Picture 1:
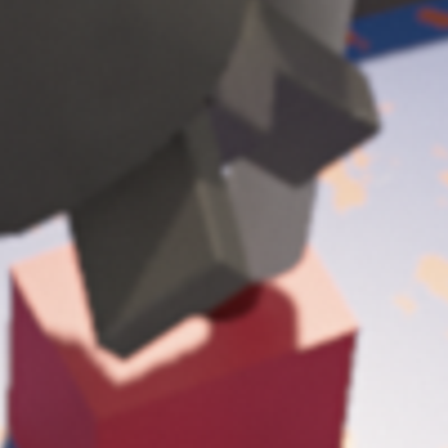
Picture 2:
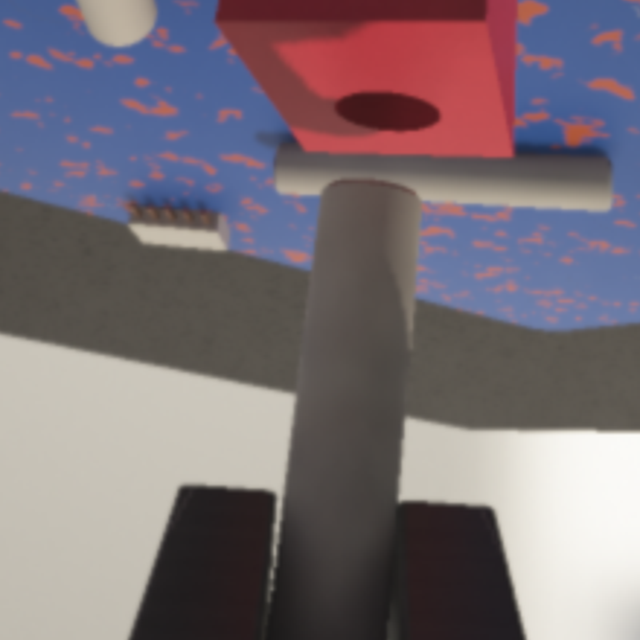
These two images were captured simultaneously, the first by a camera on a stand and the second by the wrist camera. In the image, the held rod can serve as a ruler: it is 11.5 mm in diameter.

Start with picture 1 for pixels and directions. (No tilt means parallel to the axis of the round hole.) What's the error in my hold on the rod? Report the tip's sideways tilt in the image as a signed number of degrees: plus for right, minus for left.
-2°

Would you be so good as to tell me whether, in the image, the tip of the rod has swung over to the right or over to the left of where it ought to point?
It has swung 2° over to the left.

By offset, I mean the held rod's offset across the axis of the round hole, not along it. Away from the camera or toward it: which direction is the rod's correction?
Toward the camera.

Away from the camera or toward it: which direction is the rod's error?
Away from the camera.

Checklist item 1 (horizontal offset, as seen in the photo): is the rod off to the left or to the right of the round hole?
Right
